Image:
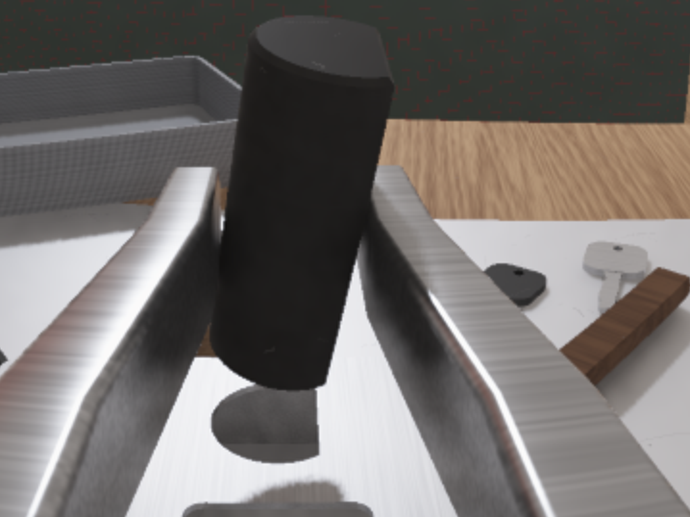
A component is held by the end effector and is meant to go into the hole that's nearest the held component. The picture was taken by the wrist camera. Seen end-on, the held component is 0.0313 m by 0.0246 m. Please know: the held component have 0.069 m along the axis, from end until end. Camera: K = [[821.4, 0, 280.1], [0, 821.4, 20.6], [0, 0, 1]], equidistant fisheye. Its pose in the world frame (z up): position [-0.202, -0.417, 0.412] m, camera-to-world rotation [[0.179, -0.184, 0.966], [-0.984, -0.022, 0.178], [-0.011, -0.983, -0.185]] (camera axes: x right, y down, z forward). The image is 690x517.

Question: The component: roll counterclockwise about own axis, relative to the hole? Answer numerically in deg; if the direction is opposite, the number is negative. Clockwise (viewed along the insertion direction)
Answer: 0
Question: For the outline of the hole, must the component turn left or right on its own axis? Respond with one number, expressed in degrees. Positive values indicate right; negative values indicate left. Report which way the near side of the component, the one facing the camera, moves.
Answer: 0
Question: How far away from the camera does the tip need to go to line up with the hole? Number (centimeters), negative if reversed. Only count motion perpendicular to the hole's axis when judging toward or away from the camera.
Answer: 0.3
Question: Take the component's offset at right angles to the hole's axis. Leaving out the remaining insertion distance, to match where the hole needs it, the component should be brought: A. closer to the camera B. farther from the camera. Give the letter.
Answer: B
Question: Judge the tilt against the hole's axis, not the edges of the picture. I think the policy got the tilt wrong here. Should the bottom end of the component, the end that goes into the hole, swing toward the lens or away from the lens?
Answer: toward
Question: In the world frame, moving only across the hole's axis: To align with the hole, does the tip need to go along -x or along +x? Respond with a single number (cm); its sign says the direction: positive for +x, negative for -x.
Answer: 0.3
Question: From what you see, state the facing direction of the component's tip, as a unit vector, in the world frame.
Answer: [0.11, 0.18, -0.98]
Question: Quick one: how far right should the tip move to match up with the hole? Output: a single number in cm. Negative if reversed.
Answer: -0.1
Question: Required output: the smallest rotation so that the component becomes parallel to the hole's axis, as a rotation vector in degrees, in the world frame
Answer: [-10, 6, 0]
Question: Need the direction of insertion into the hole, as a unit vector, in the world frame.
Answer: [0.00, 0.00, -1.00]
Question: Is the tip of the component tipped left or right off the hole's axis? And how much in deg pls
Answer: left, 9°
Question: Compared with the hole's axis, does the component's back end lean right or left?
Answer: right
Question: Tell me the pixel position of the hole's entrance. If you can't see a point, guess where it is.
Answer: (278, 420)
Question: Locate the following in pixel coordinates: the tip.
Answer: (281, 343)
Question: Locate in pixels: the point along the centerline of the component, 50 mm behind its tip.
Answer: (320, 139)
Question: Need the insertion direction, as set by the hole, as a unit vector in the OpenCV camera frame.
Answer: [0.01, 0.98, 0.19]
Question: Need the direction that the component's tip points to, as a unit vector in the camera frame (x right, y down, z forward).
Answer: [-0.14, 0.94, 0.32]
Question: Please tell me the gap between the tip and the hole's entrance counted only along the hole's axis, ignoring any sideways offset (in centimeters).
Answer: 2.4 cm
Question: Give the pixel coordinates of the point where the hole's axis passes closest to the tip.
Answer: (277, 336)
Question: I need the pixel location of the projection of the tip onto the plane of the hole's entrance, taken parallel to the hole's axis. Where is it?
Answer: (282, 428)
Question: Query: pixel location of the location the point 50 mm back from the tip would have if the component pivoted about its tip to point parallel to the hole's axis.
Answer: (278, 122)
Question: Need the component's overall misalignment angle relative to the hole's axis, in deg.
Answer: 12°
